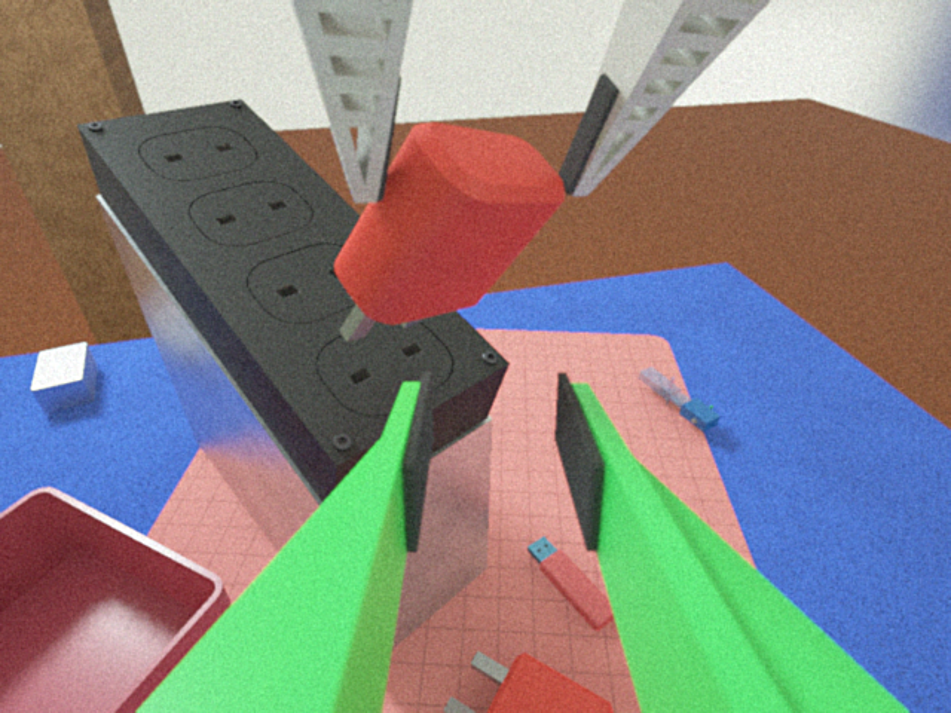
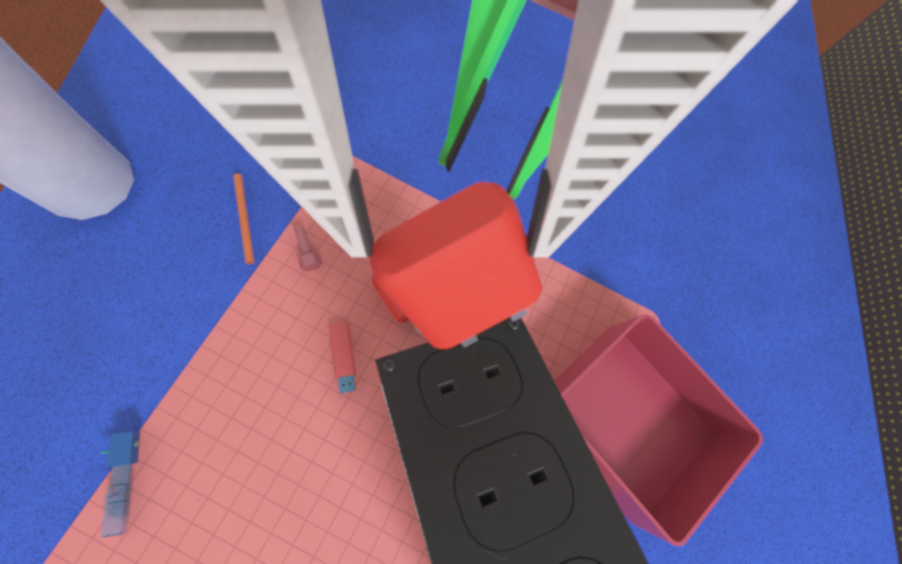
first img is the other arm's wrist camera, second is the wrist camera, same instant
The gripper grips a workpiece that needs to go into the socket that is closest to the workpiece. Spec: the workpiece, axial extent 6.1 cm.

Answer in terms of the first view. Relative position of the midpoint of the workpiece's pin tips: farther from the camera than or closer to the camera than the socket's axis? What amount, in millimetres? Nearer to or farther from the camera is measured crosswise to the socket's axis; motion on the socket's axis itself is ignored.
closer, 13.0 mm
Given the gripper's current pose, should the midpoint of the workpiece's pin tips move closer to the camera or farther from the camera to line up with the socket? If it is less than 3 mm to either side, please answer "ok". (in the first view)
farther
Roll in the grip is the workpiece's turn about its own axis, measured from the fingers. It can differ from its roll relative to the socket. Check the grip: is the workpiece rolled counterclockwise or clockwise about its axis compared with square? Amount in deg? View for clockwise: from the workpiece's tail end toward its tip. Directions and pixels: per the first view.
counterclockwise, 20°
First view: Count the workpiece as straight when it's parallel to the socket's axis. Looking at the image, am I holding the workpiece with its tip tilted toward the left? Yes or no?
Yes
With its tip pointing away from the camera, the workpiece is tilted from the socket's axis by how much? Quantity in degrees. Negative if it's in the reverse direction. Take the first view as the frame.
-5
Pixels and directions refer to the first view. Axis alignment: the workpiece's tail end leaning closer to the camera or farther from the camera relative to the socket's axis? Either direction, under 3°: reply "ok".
farther
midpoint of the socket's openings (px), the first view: (387, 362)
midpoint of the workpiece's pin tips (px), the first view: (380, 328)
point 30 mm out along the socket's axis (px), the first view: (396, 301)
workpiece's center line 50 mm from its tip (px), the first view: (475, 196)
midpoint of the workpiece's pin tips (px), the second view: (493, 327)
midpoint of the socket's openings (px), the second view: (470, 380)
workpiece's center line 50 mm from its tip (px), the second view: (450, 251)
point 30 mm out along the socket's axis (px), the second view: (474, 353)
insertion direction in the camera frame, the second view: [-0.02, 0.54, 0.84]
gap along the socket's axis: 31.0 mm
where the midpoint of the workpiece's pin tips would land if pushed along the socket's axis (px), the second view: (486, 357)
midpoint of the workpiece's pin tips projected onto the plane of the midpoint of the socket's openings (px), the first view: (372, 391)
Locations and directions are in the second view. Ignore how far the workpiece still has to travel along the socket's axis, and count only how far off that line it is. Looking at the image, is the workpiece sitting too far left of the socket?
No
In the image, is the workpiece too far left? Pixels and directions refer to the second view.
No
